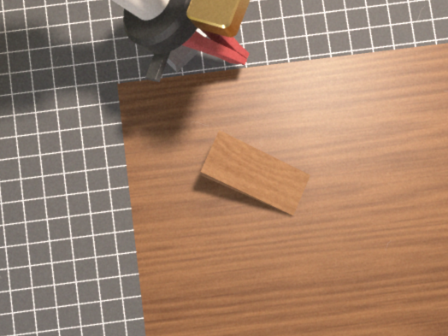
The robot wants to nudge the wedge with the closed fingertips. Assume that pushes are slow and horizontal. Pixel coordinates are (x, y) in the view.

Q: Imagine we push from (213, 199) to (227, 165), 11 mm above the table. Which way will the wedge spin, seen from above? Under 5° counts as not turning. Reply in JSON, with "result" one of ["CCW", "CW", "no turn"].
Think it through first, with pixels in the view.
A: In the view, it goes mostly up.
The center of mass is at (243, 168).
The push's line passes left of the center of mass.
Pushing up, left of the center of mass, turns it clockwise.
Answer: {"result": "CW"}
